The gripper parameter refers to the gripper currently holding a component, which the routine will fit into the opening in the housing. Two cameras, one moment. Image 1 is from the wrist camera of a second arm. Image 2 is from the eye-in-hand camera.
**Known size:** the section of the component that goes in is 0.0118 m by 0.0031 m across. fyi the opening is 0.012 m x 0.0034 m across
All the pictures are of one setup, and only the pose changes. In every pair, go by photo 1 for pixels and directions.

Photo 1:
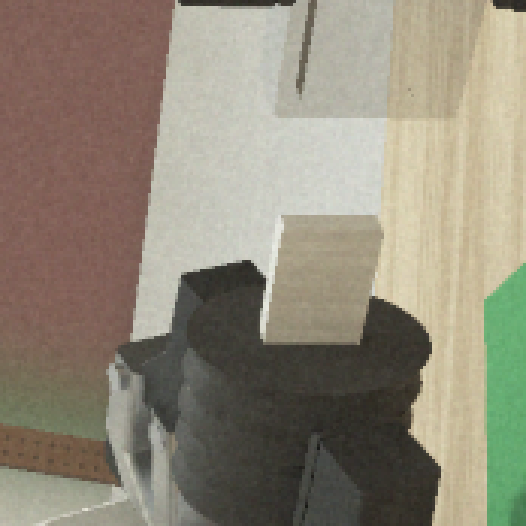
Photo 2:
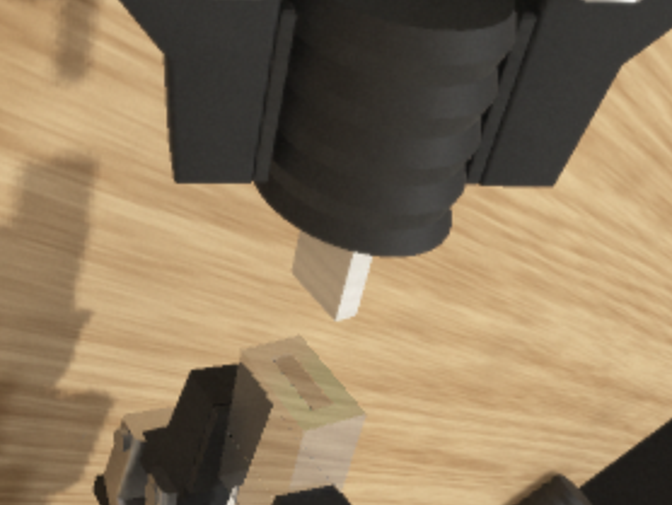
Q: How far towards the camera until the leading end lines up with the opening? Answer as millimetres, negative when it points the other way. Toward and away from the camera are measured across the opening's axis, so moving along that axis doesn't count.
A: 0.0
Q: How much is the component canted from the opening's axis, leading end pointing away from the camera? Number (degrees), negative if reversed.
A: 0
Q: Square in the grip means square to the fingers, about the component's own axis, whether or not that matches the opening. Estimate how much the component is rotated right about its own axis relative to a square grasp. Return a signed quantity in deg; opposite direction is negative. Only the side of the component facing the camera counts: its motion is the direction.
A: -21
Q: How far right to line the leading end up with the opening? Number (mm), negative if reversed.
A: -0.1
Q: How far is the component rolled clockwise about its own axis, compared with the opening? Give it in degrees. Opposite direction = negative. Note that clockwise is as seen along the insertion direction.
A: 0
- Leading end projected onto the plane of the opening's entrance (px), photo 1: (355, 95)

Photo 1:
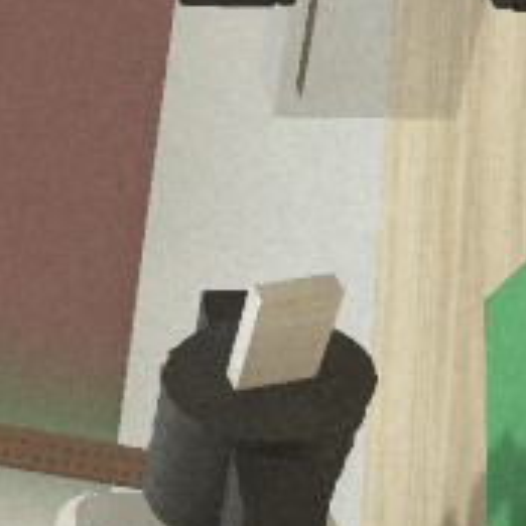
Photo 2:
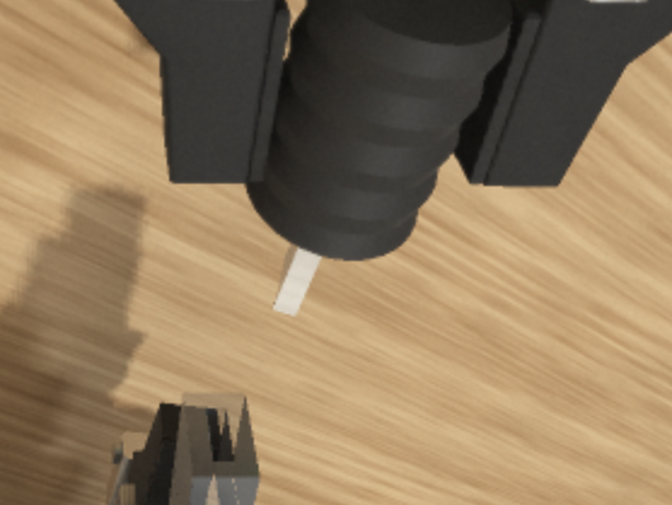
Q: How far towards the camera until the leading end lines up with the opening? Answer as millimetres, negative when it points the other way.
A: 5.5
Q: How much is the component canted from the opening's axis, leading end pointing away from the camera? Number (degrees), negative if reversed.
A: -7
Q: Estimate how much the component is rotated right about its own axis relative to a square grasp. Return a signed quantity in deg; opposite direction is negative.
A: 16
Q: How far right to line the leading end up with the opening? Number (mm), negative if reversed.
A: 2.2
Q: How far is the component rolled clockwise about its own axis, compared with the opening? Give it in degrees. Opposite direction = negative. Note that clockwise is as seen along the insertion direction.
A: 16
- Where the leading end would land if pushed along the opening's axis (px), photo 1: (337, 70)

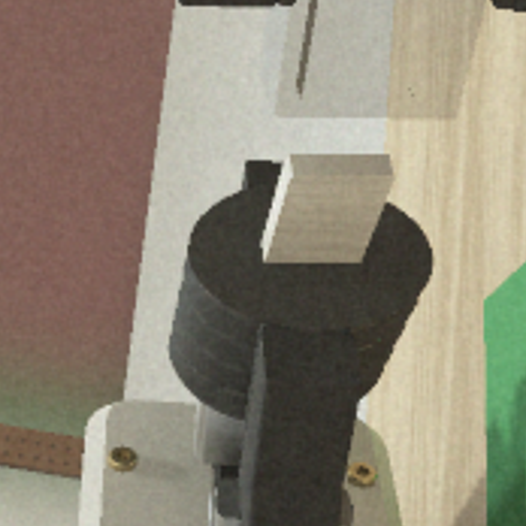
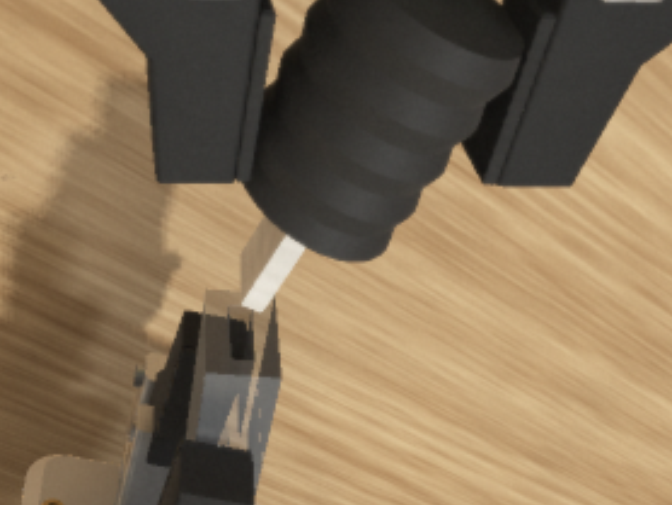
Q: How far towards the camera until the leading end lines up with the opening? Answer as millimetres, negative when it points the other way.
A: 0.0
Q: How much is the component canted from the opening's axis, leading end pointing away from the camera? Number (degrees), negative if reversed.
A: -20
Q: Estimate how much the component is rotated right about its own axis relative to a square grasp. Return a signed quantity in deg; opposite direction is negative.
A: 7
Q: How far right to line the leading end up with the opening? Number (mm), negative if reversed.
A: 0.0
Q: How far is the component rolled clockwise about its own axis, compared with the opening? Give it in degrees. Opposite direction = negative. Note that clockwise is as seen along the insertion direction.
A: 1
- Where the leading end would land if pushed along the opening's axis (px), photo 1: (354, 95)

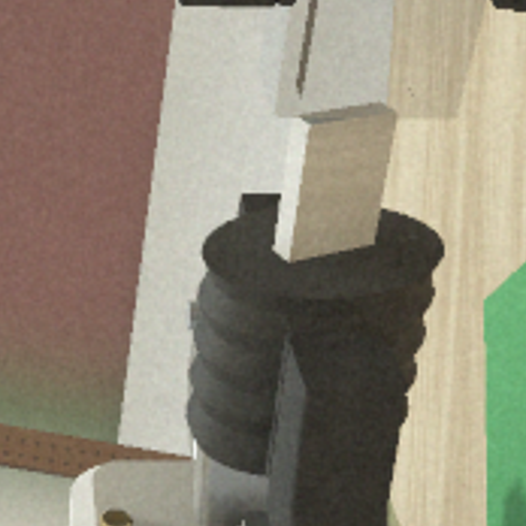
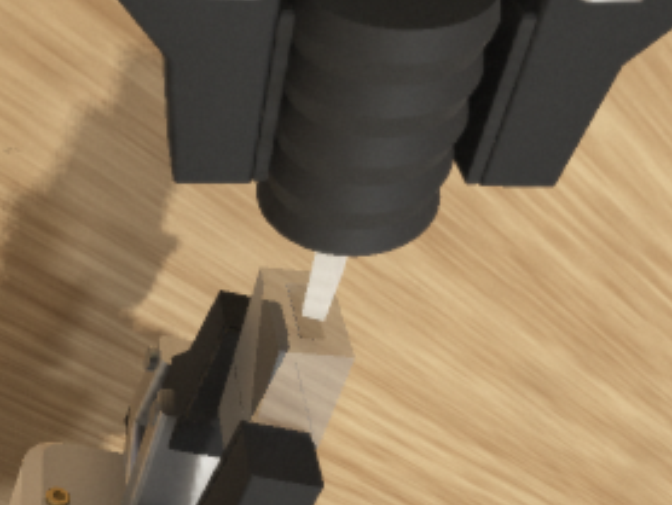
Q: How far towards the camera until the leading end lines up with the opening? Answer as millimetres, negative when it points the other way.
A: 1.4
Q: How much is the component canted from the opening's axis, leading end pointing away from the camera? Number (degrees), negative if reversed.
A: 5
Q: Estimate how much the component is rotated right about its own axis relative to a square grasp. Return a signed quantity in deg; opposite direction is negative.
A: 23
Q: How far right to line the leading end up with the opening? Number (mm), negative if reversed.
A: 0.5
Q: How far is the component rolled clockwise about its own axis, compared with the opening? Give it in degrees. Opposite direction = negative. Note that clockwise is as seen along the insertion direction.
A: 23
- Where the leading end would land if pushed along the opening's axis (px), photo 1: (350, 88)

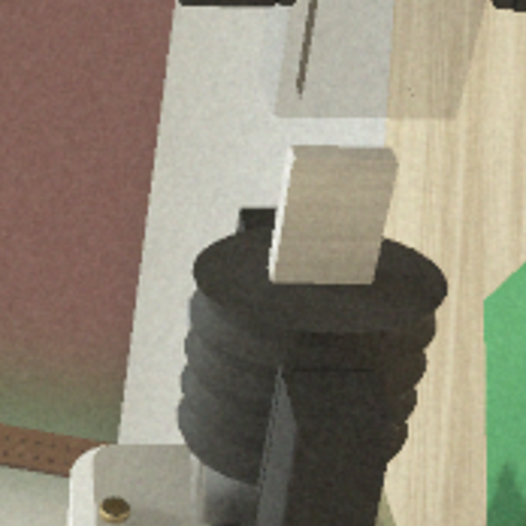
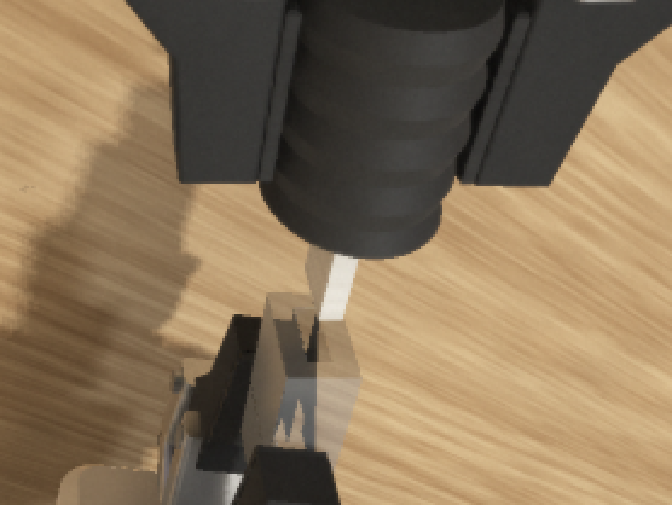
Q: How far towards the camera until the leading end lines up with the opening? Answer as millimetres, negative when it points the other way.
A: 0.0
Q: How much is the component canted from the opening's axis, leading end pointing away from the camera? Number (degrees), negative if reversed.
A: 0
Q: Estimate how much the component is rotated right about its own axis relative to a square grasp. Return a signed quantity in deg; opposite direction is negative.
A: 0
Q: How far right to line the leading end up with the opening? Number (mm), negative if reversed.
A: 0.0
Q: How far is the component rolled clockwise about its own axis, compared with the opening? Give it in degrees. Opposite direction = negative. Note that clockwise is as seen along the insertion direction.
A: 0
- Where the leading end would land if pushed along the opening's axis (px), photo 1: (354, 95)
